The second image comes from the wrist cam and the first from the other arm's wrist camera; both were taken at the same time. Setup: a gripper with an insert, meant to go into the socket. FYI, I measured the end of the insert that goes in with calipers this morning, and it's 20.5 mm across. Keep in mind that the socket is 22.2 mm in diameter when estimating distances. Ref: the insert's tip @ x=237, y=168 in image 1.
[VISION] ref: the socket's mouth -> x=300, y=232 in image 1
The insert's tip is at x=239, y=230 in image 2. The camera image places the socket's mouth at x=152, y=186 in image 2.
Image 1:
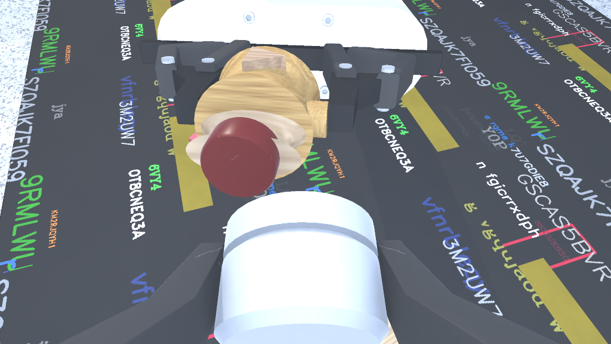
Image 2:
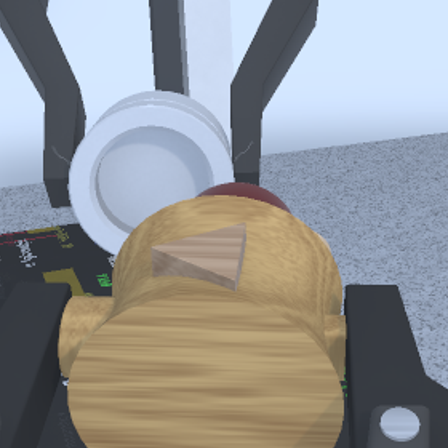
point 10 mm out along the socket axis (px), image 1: x=300, y=194
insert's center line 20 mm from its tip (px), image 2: x=226, y=300
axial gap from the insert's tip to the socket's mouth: 21.0 mm
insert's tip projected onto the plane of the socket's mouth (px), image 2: x=236, y=199
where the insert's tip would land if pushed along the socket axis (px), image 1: x=228, y=240
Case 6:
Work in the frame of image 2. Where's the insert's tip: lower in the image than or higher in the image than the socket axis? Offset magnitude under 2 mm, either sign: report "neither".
lower
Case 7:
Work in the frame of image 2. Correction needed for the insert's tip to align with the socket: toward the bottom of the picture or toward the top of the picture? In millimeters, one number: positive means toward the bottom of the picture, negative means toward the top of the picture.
-3.3
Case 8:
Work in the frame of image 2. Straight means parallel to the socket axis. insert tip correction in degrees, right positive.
-8
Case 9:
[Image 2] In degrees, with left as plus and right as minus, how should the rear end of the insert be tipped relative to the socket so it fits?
-8°
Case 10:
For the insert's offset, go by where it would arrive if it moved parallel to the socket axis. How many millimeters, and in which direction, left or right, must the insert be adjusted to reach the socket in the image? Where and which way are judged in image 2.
16.3 mm, left
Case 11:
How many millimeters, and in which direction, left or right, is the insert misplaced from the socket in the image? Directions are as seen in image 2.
16.3 mm, right
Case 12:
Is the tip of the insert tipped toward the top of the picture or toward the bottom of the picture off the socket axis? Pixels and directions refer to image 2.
up
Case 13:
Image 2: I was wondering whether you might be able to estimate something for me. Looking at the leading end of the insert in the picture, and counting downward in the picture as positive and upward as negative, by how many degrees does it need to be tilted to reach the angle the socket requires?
+16°
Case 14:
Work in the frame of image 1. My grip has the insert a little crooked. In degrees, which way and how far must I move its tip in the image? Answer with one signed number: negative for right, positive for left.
-9°
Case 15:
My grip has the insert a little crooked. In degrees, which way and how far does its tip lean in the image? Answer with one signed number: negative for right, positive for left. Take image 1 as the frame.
9°
